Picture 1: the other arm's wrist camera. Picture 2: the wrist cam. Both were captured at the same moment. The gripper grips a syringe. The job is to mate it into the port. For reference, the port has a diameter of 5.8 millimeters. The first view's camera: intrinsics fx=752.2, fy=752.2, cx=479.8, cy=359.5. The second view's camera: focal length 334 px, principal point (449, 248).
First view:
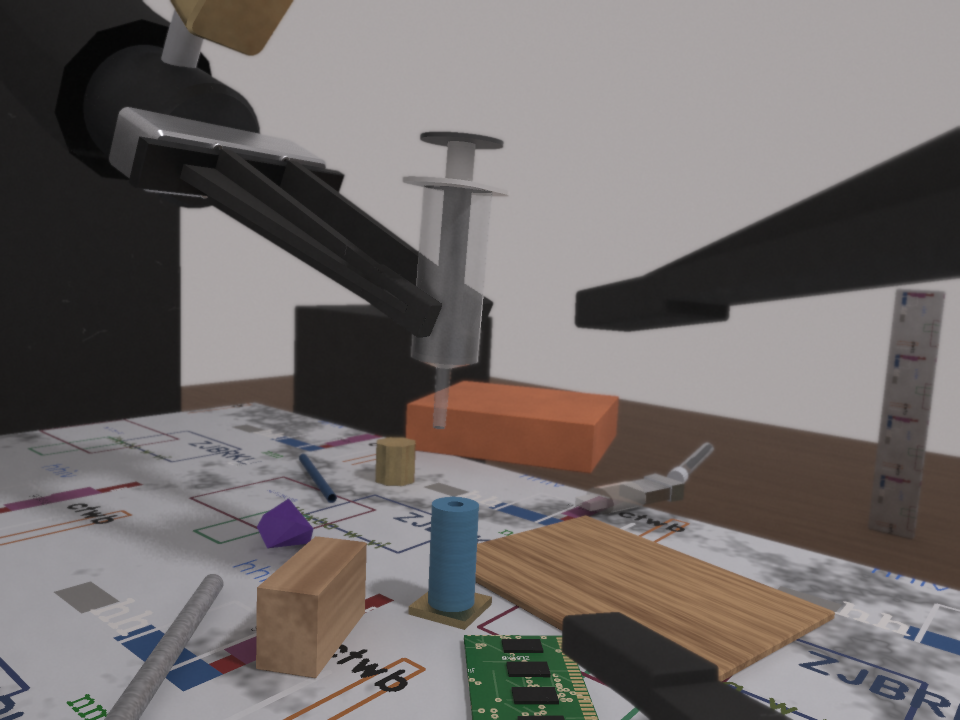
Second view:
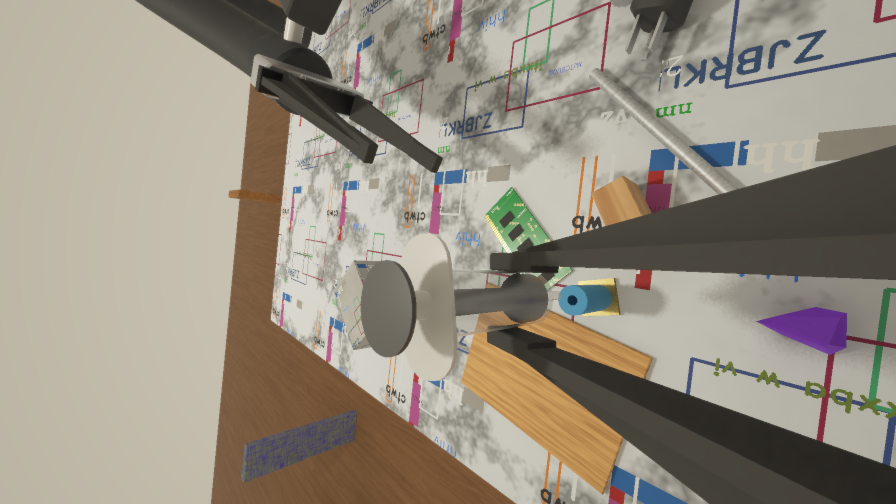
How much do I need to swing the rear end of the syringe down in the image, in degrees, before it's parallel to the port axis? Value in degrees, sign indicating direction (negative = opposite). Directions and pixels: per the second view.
0
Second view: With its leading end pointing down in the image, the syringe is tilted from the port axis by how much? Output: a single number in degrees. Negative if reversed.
0
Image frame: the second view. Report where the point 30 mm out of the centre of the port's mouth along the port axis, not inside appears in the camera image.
(545, 303)
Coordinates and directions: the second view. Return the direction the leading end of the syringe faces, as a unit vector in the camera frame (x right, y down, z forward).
[0.74, 0.06, 0.68]
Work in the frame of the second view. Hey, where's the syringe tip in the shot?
(558, 295)
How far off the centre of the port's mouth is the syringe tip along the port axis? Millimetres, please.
27.7 mm
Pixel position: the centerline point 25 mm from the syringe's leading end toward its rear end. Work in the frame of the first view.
(444, 357)
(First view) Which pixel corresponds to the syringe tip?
(439, 427)
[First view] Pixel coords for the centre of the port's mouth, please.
(455, 504)
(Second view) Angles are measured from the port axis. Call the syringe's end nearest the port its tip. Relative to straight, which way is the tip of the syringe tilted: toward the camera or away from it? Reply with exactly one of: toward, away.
toward
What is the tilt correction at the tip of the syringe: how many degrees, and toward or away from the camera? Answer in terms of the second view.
3° away from the camera
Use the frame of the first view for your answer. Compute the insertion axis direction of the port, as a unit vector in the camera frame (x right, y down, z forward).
[-0.05, 0.99, 0.13]
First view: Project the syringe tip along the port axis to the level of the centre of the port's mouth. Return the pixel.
(435, 503)
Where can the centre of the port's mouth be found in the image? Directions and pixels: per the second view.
(572, 300)
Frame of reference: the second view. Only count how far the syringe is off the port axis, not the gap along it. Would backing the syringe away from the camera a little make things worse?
No
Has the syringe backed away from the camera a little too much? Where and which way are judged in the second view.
No
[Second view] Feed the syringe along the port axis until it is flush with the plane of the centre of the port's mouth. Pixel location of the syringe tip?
(582, 293)
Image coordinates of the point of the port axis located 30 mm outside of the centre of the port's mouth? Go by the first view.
(459, 421)
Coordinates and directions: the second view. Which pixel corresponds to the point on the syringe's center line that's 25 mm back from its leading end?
(528, 297)
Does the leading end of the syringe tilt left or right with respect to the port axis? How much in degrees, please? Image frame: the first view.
2° left
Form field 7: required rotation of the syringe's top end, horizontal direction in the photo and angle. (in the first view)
Left, 2°
